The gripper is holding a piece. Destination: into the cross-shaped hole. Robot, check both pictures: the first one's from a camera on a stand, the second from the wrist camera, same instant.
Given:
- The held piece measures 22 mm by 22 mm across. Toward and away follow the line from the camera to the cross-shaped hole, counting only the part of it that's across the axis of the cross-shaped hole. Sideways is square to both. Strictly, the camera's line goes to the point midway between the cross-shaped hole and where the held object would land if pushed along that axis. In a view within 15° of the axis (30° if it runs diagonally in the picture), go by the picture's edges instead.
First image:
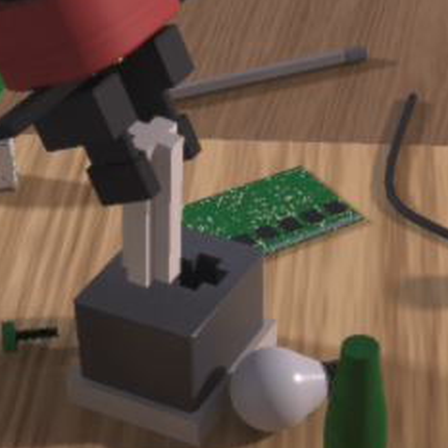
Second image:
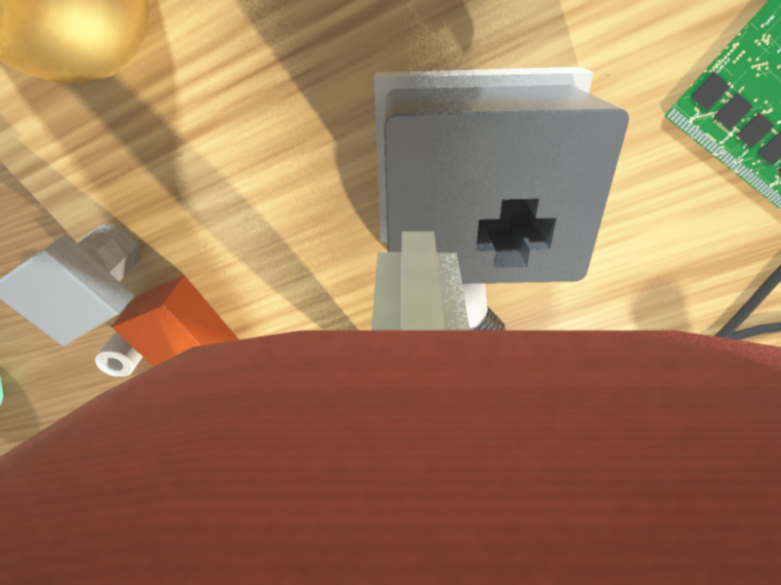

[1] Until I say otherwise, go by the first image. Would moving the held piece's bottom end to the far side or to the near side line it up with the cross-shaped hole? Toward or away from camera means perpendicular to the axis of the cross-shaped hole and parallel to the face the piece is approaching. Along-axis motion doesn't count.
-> far side
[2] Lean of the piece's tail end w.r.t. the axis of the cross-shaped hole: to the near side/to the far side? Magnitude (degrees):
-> 3.4° to the near side
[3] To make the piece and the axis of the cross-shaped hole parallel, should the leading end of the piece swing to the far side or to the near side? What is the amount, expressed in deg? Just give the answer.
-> 3.4° to the near side
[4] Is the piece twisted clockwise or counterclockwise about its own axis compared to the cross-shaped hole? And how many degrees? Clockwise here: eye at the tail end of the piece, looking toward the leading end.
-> 1.3° clockwise
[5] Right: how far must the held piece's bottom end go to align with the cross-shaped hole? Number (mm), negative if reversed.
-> +19
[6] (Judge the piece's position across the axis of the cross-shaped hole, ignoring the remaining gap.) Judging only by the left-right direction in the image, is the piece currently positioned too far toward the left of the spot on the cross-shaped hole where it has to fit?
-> Yes
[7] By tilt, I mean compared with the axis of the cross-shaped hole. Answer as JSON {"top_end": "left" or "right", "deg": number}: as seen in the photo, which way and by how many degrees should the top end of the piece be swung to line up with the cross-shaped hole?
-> {"top_end": "left", "deg": 3.2}
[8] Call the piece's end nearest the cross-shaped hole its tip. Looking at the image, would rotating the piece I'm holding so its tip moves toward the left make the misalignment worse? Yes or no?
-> Yes
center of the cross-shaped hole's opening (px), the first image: (197, 271)
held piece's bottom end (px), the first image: (151, 268)
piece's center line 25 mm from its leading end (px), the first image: (151, 220)
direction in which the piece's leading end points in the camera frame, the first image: [-0.03, 0.73, 0.68]
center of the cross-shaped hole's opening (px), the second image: (515, 234)
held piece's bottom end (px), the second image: (416, 265)
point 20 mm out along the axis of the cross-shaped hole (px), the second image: (531, 265)
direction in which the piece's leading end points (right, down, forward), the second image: [0.02, -0.62, 0.78]
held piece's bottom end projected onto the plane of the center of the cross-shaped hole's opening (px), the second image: (413, 229)
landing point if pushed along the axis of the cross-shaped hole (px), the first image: (153, 313)
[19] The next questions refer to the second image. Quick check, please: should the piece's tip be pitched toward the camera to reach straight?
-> No
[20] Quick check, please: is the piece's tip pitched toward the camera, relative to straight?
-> Yes
